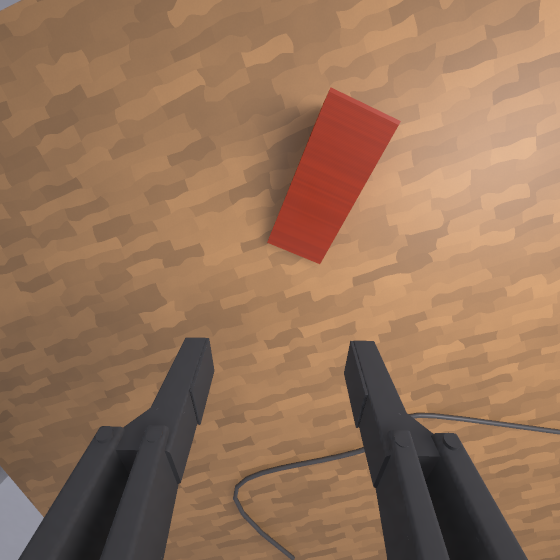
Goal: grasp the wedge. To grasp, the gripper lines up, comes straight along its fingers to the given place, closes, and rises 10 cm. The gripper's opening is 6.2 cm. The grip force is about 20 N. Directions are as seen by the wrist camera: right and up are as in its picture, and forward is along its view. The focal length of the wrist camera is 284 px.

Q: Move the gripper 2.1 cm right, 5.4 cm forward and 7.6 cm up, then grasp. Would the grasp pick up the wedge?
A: No

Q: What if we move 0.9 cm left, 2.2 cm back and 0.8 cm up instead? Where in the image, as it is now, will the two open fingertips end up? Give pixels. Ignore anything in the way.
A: (174, 349) and (336, 353)

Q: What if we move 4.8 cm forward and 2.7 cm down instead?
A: (230, 376) and (328, 378)

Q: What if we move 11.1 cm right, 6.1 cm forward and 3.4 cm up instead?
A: (398, 280) and (490, 282)
